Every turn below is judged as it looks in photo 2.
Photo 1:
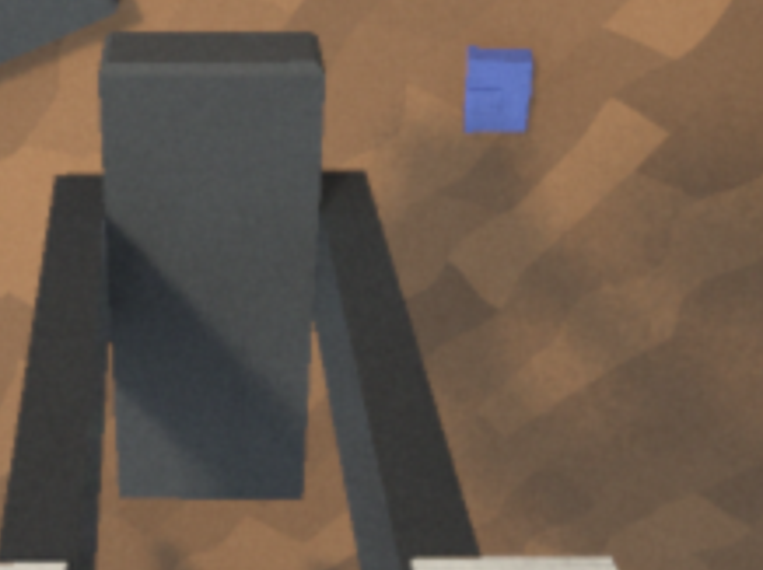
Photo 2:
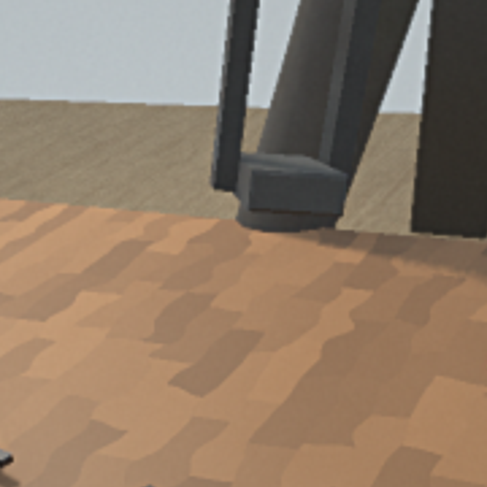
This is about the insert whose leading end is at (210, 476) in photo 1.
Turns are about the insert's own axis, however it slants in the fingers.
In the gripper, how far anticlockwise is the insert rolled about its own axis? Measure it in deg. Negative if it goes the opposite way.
1.9
